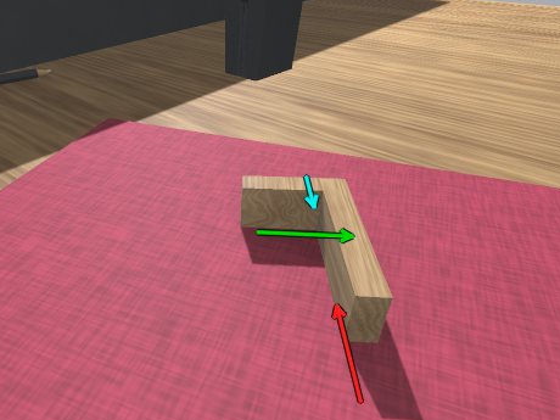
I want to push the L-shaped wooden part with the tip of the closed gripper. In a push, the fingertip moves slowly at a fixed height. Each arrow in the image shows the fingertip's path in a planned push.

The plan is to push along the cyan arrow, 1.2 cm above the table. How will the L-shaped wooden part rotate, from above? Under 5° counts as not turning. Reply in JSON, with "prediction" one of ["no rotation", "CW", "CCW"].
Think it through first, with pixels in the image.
The push goes from (306, 177) to (313, 206).
In the image, it goes mostly down.
The center of mass is at (321, 232).
The push's line passes through the center of mass.
Pushing down, through the center of mass, slides it with almost no turn.
Answer: {"prediction": "no rotation"}
